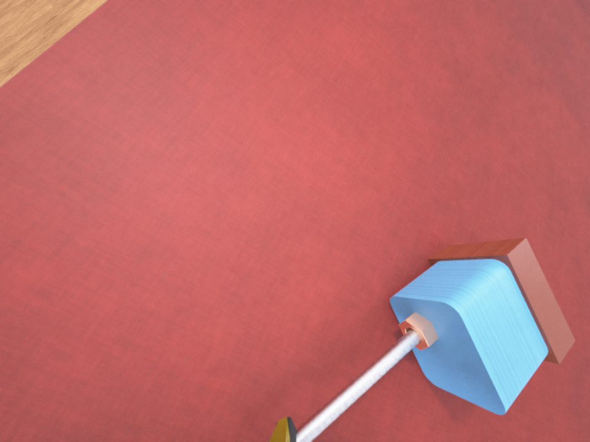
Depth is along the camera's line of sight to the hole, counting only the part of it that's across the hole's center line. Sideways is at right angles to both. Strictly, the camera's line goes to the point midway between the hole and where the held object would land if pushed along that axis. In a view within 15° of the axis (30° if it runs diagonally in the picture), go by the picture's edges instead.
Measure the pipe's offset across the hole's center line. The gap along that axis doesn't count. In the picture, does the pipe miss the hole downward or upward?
It misses downward in the picture.
